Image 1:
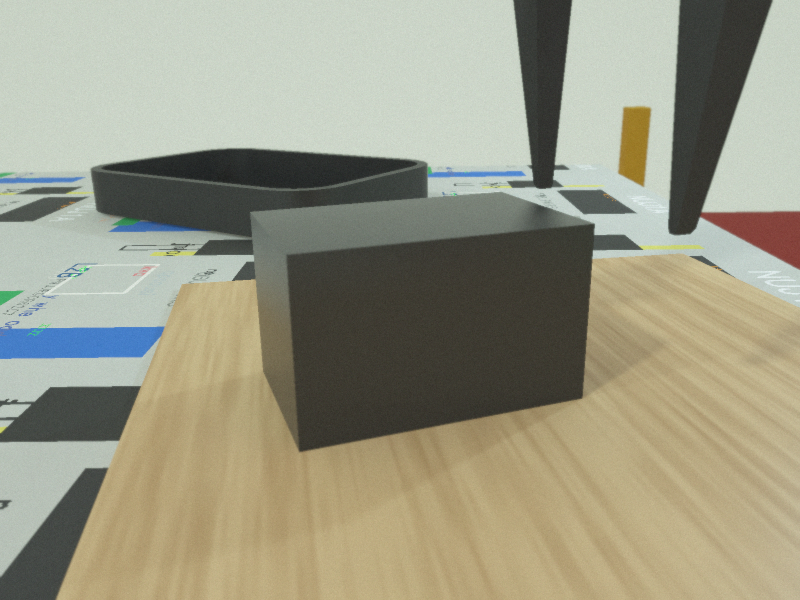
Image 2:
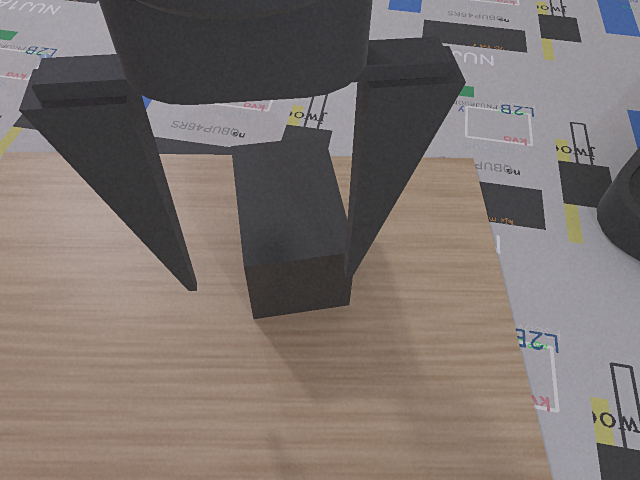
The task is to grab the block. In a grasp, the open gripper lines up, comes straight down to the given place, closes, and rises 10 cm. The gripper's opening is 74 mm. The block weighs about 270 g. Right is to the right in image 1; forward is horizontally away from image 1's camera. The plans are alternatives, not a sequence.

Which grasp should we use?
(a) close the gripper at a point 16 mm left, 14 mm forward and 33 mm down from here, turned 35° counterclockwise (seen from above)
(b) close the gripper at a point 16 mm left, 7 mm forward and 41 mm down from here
(b)
